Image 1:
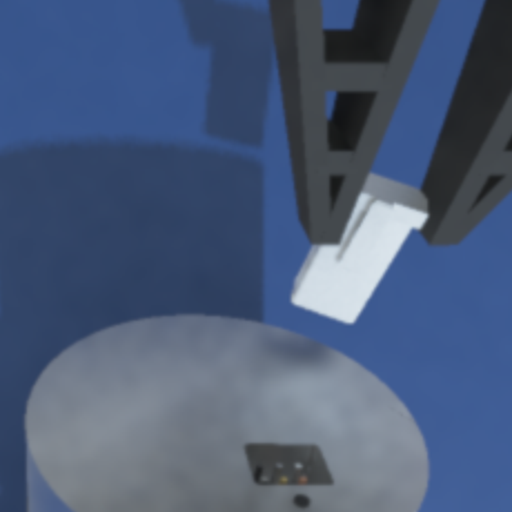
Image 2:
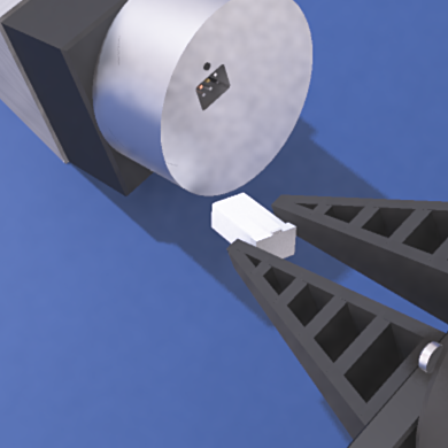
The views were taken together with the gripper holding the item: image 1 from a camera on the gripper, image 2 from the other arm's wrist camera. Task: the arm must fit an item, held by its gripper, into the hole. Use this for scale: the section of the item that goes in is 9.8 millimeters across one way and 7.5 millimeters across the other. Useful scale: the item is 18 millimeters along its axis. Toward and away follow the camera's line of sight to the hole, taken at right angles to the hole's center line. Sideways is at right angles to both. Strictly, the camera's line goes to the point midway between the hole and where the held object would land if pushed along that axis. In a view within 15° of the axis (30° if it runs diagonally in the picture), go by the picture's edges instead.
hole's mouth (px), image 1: (287, 463)
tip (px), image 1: (322, 302)
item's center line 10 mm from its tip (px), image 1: (355, 243)
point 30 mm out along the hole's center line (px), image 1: (364, 241)
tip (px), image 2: (227, 209)
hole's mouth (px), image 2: (213, 87)
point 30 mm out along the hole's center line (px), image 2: (319, 130)
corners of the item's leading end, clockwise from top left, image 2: (211, 203), (244, 191), (243, 216), (211, 228)
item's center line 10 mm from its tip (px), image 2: (253, 230)
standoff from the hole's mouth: 5.8 mm
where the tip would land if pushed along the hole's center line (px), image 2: (210, 200)
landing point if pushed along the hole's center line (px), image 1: (312, 334)

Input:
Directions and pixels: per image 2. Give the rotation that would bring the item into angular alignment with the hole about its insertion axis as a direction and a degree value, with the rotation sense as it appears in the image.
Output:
anticlockwise 20 deg

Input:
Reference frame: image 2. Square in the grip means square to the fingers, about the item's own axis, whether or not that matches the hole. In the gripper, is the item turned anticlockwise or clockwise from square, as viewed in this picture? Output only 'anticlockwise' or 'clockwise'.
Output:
clockwise

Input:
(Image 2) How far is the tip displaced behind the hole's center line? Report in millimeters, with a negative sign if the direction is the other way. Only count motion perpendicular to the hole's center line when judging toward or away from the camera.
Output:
+19.5

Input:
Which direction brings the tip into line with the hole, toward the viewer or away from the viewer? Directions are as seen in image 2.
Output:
toward

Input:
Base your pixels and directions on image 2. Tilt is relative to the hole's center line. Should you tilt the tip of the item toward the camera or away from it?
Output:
toward

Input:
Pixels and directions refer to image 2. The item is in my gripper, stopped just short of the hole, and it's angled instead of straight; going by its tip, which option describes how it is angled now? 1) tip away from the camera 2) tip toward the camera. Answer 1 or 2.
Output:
1

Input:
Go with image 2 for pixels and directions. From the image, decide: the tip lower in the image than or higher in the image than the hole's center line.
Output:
lower

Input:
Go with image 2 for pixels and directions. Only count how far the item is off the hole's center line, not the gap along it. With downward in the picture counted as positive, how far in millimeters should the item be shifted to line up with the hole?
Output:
-25.4 mm

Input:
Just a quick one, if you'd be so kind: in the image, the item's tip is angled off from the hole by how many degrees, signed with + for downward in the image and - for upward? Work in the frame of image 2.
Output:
-7°
